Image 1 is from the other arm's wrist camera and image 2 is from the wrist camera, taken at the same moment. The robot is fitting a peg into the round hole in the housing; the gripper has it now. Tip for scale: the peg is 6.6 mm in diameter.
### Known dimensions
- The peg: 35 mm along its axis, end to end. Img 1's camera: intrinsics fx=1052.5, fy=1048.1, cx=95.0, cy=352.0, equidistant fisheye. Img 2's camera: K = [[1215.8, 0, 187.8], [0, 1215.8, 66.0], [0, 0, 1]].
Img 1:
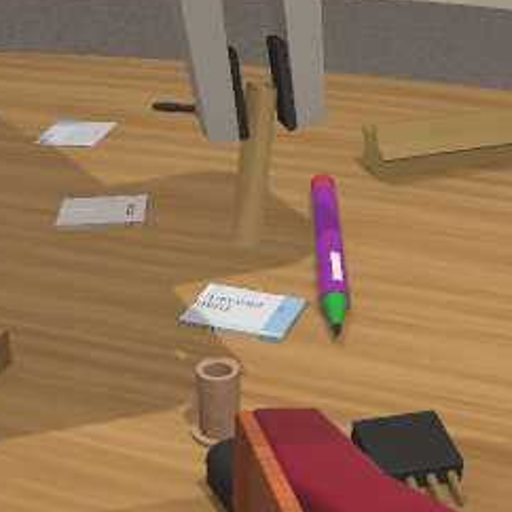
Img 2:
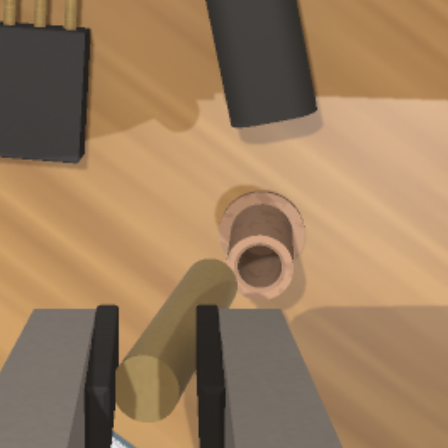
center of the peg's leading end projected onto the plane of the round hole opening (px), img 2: [226, 200]
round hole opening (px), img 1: [217, 368]
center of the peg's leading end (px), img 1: [245, 240]
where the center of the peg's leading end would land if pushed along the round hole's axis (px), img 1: [250, 388]
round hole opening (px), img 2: [259, 267]
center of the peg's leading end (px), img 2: [211, 284]
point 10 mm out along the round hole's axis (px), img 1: [216, 332]

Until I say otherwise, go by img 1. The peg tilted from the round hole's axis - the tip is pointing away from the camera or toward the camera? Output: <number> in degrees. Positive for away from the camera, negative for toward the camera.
1
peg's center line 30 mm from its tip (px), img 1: [259, 109]

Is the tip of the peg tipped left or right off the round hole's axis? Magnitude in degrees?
left, 7 deg

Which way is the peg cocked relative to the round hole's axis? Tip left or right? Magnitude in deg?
left, 7 deg
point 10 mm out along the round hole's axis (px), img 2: [258, 290]

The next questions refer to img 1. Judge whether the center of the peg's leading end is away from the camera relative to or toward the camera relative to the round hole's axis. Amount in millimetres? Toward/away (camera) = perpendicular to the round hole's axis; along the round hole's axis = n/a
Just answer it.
toward, 9.2 mm
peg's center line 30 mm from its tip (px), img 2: [156, 370]

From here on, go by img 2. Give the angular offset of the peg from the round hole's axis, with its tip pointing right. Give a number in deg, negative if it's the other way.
7
